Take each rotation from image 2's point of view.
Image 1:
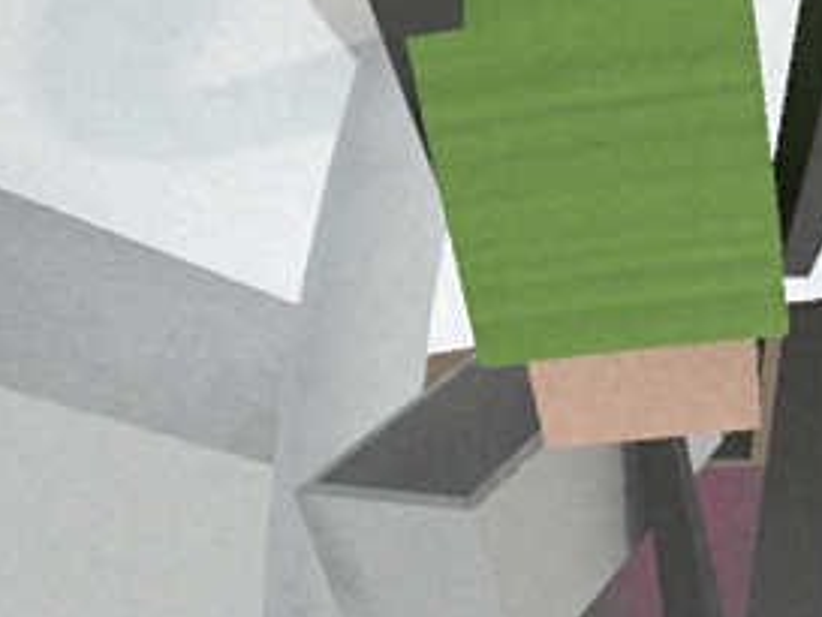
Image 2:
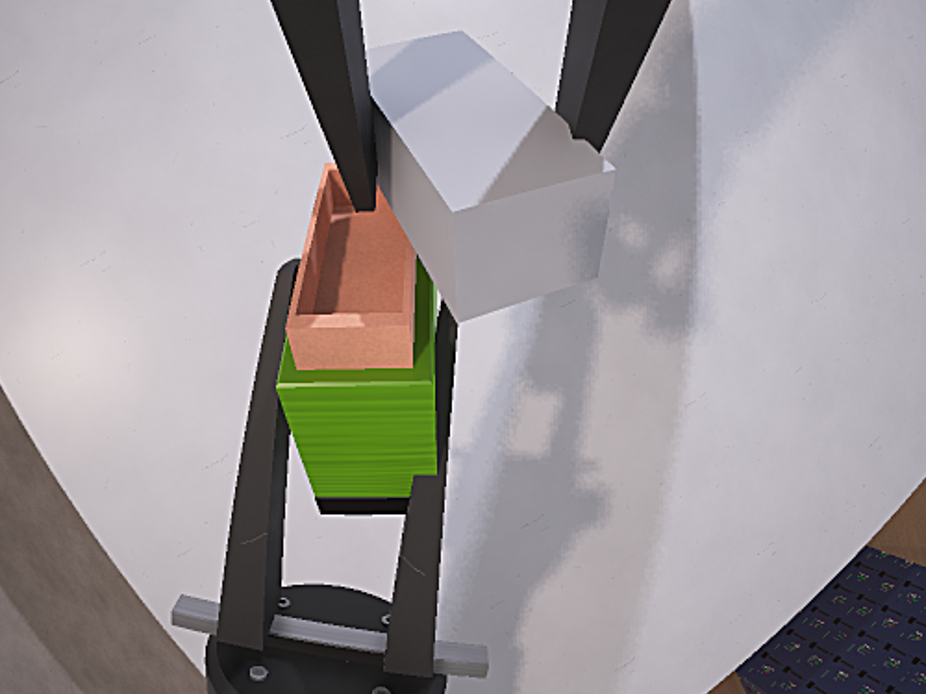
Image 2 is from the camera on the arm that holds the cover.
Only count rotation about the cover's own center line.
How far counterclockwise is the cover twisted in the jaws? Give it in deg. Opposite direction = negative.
22
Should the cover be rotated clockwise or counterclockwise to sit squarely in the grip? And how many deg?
Clockwise, 22°
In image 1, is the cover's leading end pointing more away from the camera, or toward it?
Toward
